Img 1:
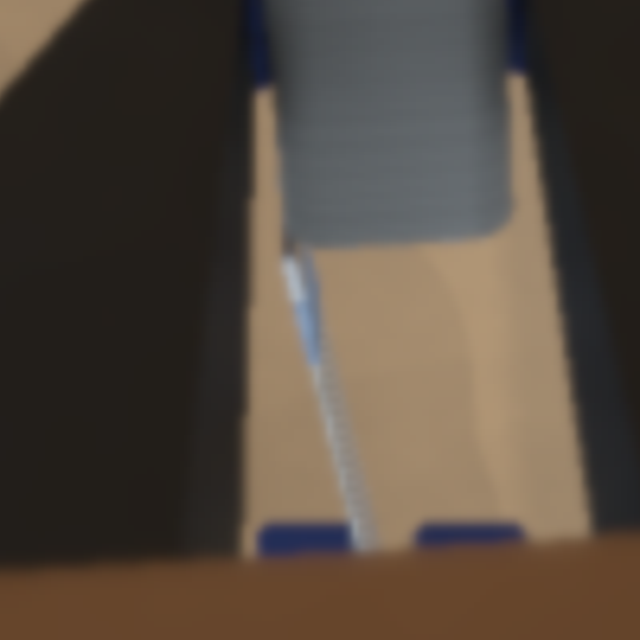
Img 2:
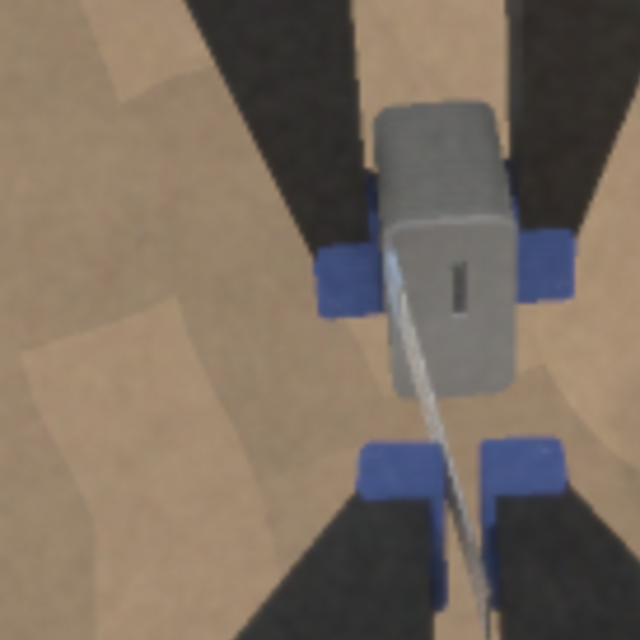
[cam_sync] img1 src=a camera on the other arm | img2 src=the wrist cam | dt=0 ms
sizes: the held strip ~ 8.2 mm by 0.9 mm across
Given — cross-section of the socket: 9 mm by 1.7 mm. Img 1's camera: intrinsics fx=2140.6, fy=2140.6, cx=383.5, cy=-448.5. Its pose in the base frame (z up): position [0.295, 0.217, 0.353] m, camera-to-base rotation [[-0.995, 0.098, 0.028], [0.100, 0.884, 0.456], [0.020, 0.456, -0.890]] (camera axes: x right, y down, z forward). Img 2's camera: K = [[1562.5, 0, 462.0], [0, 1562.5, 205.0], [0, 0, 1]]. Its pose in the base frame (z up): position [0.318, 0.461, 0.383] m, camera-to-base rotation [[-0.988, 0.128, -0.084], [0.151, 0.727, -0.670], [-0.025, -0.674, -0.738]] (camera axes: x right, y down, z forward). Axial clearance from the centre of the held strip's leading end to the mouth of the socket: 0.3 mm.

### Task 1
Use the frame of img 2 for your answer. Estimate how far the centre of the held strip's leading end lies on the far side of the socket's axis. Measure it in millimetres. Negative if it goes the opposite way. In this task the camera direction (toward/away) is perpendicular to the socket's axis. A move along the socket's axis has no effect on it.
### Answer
-8

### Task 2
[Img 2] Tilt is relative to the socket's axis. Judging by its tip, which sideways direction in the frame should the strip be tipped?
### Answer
Right

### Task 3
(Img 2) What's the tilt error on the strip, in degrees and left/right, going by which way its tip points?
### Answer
7.5° left

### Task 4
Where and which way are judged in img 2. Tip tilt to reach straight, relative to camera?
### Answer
1.6° away from the camera.

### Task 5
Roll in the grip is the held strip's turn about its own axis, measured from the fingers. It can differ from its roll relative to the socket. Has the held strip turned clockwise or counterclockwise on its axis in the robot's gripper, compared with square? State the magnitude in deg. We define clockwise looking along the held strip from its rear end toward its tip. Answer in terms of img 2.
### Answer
0.2° clockwise

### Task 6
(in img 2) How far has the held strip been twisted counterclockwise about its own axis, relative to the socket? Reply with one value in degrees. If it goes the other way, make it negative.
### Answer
0.0
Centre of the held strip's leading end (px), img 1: (288, 221)
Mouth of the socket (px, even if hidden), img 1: (407, 147)
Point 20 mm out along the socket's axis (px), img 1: (418, 353)
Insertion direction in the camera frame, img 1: [-0.05, -0.93, -0.35]
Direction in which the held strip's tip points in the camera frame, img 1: [-0.18, -0.91, -0.37]
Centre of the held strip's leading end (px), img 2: (385, 253)
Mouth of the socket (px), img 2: (459, 290)
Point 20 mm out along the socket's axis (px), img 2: (474, 405)
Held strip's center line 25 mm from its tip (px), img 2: (427, 401)
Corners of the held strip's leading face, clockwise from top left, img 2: (380, 230), (387, 229), (390, 276), (384, 277)
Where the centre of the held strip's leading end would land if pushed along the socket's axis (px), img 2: (385, 251)
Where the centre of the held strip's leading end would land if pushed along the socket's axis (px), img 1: (288, 218)

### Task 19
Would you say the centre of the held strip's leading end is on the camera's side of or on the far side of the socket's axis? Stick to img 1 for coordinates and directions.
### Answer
Camera's side
